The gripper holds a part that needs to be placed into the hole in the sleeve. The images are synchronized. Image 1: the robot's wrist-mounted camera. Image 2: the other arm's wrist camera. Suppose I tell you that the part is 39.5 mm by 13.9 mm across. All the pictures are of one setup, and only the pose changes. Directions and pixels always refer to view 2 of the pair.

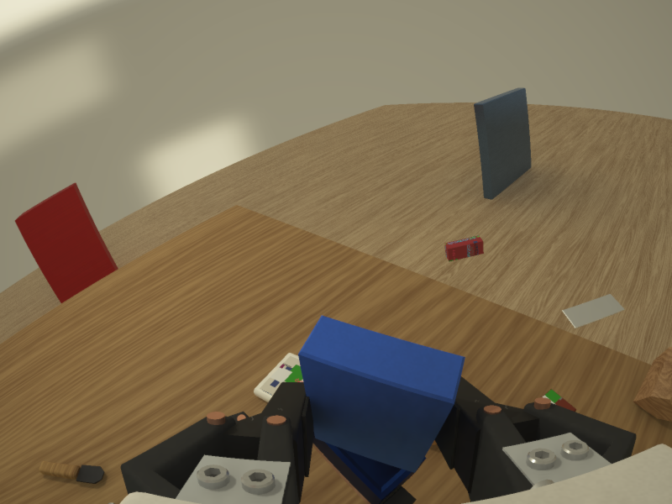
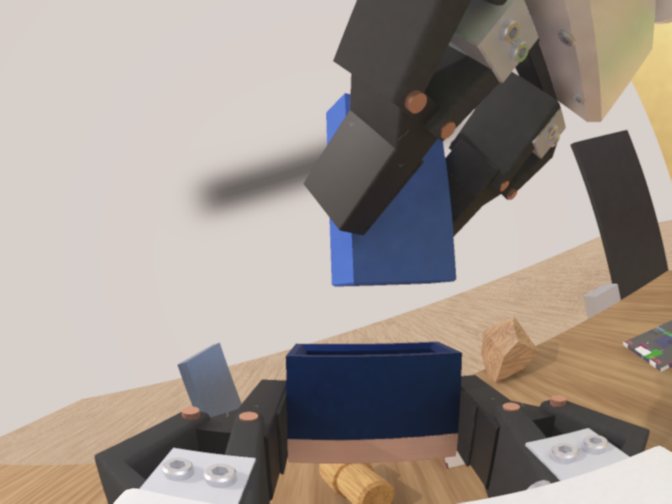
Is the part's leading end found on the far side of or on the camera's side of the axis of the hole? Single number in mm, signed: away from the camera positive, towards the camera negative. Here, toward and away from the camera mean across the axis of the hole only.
-3

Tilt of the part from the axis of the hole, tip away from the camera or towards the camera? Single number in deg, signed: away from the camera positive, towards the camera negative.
0

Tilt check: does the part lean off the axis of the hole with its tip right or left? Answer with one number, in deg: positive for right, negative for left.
2

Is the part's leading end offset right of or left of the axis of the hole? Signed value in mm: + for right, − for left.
8

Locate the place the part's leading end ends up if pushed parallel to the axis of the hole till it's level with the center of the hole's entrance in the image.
(397, 350)

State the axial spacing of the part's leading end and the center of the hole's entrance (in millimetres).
21 mm

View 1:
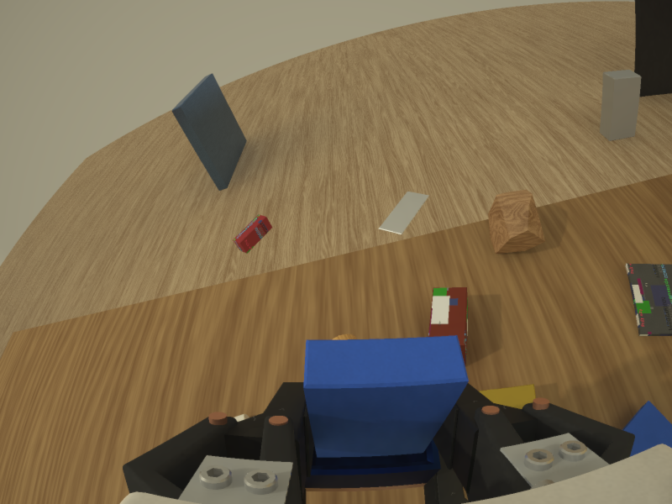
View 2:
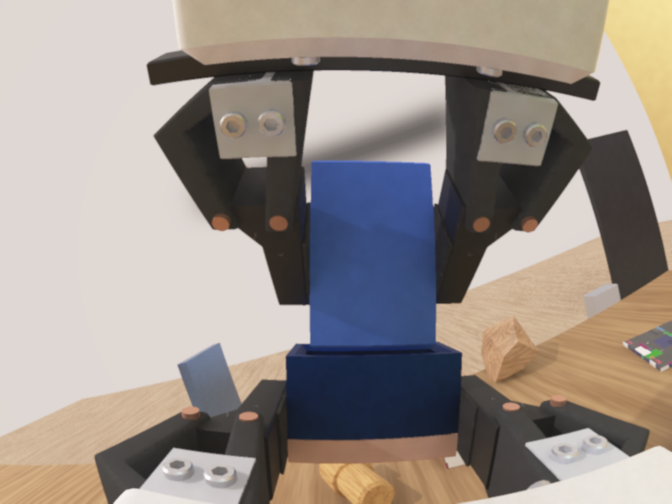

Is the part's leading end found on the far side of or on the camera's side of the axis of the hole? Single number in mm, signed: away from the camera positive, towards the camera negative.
0

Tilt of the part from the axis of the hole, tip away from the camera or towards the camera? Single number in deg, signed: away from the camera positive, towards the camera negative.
0

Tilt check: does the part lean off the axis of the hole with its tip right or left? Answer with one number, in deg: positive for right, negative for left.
0

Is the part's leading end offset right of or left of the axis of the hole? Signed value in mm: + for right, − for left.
0

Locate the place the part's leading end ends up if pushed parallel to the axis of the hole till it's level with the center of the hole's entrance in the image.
(371, 349)

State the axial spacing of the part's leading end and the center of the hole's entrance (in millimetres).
2 mm

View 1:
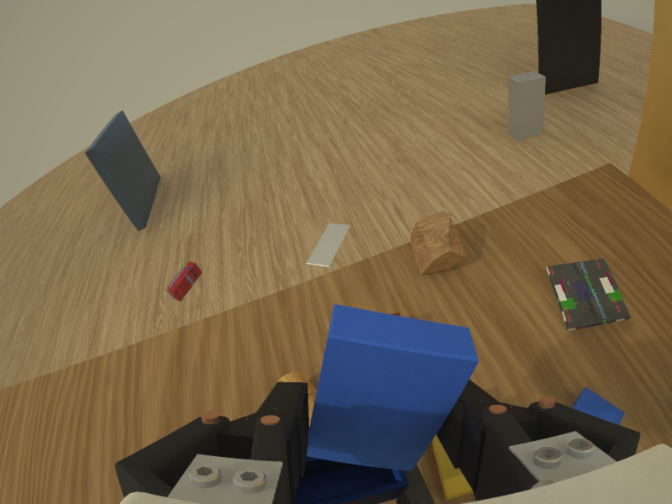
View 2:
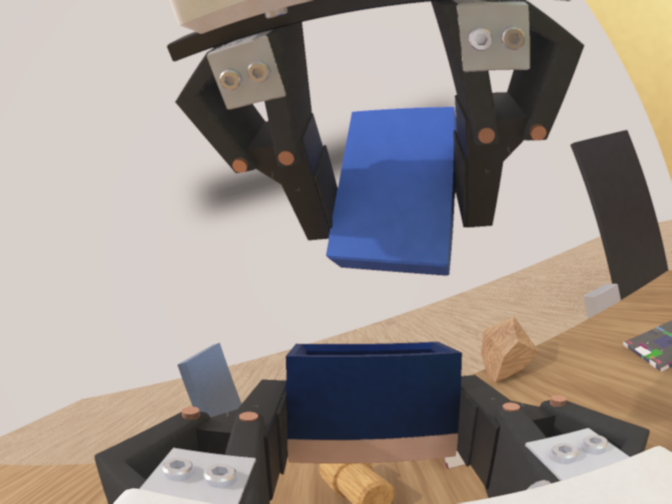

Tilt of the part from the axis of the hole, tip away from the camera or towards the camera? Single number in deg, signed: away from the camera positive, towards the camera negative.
-9

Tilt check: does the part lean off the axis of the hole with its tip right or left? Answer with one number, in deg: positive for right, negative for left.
-8

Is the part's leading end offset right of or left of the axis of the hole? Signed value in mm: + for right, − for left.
5

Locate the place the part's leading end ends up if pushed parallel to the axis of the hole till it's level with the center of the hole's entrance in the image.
(388, 349)

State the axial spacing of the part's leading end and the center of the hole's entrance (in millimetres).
27 mm
